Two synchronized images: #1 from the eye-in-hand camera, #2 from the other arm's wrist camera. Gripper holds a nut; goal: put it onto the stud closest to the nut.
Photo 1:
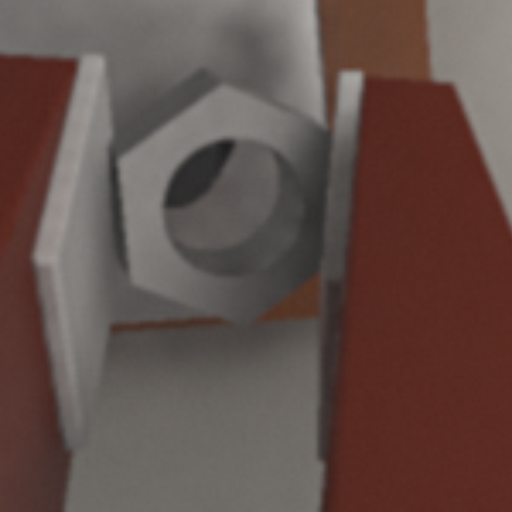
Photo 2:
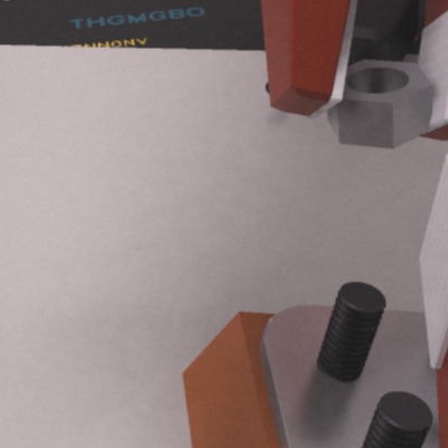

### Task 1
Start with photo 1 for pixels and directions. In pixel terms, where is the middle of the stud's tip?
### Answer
(168, 162)
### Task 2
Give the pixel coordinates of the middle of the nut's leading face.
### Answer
(212, 184)
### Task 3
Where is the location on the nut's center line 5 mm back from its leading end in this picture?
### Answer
(228, 201)
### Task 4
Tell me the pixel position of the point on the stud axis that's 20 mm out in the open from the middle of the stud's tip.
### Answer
(129, 209)
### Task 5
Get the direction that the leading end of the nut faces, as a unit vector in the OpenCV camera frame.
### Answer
[-0.33, -0.23, 0.92]
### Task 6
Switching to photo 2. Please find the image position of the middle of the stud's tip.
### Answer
(363, 295)
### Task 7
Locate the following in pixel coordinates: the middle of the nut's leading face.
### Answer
(379, 125)
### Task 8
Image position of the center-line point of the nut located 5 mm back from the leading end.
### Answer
(378, 92)
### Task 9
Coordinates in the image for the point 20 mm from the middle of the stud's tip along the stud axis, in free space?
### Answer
(398, 189)
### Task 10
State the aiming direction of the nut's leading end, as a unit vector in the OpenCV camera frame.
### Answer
[0.07, 0.84, 0.54]
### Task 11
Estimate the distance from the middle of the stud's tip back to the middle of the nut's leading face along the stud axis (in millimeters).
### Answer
31.8
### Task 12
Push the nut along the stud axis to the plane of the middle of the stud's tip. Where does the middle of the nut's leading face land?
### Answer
(323, 306)
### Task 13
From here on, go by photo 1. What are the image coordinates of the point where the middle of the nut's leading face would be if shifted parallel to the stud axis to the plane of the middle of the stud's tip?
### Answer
(256, 113)
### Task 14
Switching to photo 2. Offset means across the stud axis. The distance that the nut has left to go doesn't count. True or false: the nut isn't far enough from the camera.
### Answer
True
